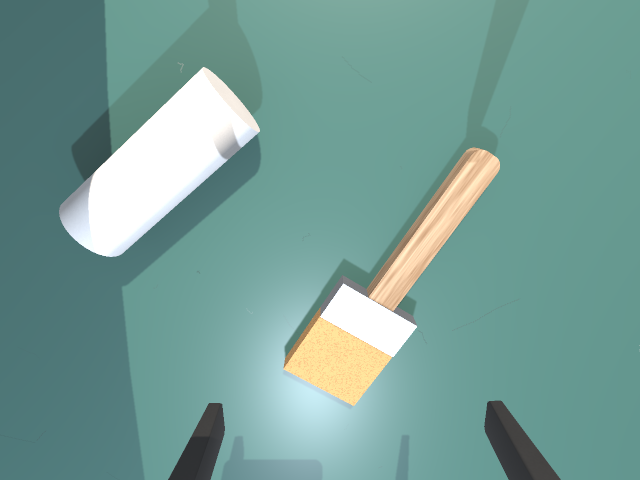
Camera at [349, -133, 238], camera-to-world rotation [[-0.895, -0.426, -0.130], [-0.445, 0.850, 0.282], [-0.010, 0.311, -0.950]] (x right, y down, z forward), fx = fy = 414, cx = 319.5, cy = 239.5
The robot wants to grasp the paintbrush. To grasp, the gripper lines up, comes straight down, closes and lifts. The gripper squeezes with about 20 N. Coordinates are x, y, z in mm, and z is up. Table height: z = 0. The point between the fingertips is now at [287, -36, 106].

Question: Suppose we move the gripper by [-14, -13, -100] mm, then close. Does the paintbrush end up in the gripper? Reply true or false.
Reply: true

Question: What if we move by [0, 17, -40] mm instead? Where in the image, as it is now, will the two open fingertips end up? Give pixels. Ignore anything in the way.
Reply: [229, 383] and [436, 381]

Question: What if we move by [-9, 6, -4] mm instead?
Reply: [240, 427] and [491, 426]

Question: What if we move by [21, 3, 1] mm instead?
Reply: [169, 403] and [435, 401]

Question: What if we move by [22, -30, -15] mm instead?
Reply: [210, 314] and [467, 311]
